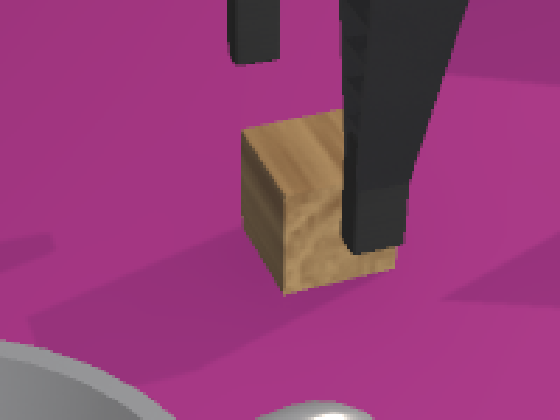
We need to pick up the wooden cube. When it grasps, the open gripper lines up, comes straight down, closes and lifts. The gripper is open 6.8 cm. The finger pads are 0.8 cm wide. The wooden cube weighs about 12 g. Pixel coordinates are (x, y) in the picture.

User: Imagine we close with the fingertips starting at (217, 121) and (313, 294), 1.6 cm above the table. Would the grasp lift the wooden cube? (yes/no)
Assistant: yes
